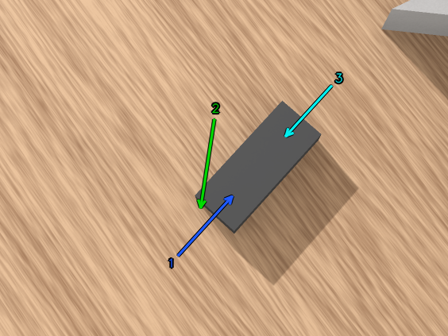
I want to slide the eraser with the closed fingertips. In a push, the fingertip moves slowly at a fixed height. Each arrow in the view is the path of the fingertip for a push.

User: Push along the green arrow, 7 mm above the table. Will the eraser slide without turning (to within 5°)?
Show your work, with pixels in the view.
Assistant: The push goes from (214, 119) to (200, 207).
In the view, it goes mostly down.
The center of mass is at (258, 167).
The push's line passes left of the center of mass.
Pushing down, left of the center of mass, turns it counterclockwise.
Answer: No.
